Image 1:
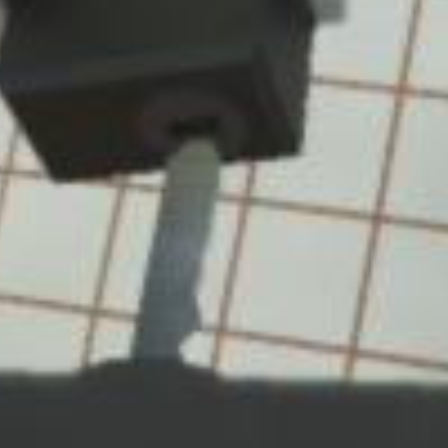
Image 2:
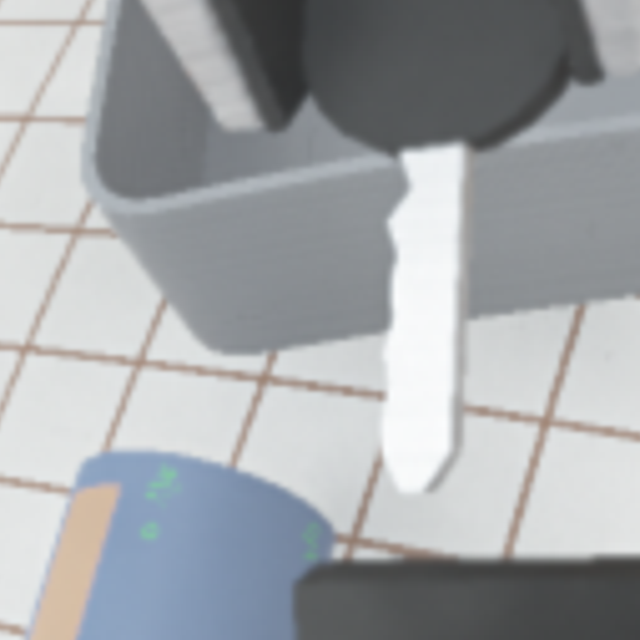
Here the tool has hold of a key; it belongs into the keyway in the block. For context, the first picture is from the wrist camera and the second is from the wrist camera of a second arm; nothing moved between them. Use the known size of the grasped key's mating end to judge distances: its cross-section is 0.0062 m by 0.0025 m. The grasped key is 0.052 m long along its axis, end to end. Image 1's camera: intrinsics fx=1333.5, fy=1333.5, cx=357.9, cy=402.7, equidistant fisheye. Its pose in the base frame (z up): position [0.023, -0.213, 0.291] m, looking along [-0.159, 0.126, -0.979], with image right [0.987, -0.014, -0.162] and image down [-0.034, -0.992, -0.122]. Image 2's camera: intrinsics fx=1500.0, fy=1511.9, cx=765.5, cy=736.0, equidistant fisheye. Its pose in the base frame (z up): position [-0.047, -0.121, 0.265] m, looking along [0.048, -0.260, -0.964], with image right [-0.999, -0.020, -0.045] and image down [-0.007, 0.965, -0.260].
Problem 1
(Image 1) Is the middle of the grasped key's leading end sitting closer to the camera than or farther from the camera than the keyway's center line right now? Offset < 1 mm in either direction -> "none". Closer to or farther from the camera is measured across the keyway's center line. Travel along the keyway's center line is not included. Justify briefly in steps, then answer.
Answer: Image 1: tip at [201, 147], keyway at [192, 127]
Image 2: tip at [418, 490], keyway at [455, 557]
Let g be the gap along the axis, d the offset away from image 1's camera, and s the offset to the right in image 1
s ≈ 1.3 mm
In image 1 it looks 2.0 mm out along the axis: 0.76 g + 0.65 d = 2.0
In image 2 it looks 5.2 mm out along the axis: 1.0 g + 0.01 d = 5.2
Solving: g = 5.2 mm, d = -3.0 mm
Answer: closer
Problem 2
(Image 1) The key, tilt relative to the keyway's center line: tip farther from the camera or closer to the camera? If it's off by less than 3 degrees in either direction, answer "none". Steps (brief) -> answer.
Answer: If it were straight, the key would be seen about 50° from end-on
It's seen about 51° from end-on
Its tail end leans 51 - 50 = 1° farther from the camera, so its tip points closer to the camera
Answer: none
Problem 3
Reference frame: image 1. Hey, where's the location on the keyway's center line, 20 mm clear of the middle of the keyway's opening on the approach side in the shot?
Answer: [169, 276]
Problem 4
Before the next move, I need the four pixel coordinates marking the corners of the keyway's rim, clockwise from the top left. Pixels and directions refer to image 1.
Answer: [161, 122], [217, 115], [224, 132], [168, 138]
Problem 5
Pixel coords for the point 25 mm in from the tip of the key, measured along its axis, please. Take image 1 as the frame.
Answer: [164, 350]
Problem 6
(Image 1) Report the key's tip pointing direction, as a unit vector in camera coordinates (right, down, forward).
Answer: [0.08, -0.87, 0.48]
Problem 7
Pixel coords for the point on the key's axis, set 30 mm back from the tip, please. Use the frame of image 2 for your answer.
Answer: [436, 116]
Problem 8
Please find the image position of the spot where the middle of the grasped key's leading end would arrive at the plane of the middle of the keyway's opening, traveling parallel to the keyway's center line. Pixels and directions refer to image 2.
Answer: [419, 557]
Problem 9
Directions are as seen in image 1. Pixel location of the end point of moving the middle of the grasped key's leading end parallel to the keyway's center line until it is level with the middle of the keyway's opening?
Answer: [207, 111]
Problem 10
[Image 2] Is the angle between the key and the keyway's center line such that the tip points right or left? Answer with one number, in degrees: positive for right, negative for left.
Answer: -2
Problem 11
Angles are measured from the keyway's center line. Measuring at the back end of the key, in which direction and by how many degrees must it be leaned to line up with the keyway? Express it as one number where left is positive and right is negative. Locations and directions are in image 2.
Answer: +2°
